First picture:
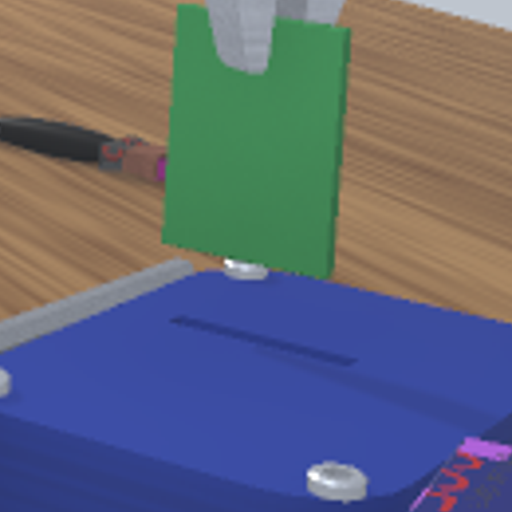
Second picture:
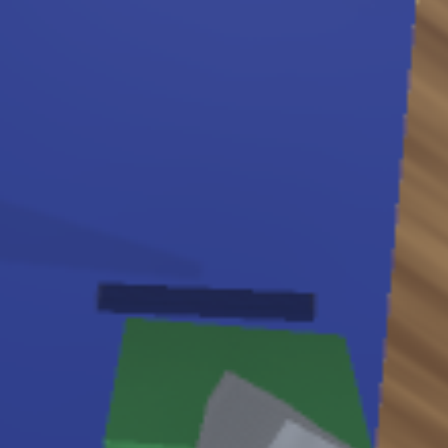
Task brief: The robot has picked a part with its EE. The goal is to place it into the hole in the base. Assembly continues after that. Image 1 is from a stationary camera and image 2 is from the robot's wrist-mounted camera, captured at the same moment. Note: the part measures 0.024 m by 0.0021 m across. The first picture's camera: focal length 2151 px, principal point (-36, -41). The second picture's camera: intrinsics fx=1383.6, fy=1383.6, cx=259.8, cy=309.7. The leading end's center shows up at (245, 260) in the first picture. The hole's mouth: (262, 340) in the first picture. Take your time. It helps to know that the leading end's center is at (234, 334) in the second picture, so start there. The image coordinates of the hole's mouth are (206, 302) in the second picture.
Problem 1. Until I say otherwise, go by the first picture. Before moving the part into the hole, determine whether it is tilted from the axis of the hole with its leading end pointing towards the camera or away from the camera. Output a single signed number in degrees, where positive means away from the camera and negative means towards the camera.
-0.3
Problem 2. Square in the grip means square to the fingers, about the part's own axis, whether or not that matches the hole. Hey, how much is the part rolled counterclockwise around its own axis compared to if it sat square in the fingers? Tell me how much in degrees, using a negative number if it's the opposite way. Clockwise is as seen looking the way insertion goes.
25.6
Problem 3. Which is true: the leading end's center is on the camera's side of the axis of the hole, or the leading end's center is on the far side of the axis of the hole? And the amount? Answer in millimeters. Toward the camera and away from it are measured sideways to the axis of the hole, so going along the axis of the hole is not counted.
2 mm to the far side
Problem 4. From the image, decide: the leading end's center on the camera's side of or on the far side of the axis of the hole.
Far side
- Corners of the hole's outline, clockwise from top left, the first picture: (168, 321), (181, 315), (359, 360), (348, 366)
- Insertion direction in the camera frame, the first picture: [-0.07, 0.99, 0.13]
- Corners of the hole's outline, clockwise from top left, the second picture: (96, 282), (316, 293), (314, 322), (96, 311)
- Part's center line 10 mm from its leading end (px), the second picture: (236, 368)
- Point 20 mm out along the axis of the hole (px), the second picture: (201, 367)
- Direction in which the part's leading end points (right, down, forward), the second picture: [-0.03, -0.34, 0.94]
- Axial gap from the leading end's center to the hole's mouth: 10 mm
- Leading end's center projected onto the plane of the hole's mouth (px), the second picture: (235, 304)
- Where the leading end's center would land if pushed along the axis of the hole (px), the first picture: (238, 334)
